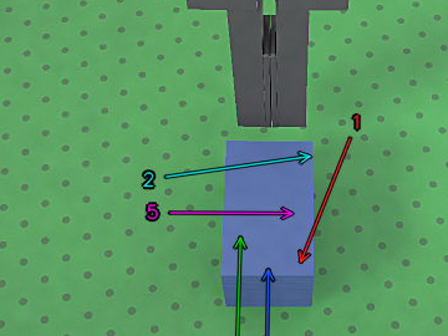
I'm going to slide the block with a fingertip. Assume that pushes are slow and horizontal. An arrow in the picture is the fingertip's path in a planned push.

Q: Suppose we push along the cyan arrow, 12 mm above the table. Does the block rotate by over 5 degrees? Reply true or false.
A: true

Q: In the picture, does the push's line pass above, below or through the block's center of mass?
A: Above it

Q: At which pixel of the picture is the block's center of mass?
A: (269, 224)

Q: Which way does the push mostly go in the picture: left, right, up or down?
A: right

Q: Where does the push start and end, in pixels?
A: From (165, 176) to (309, 156)
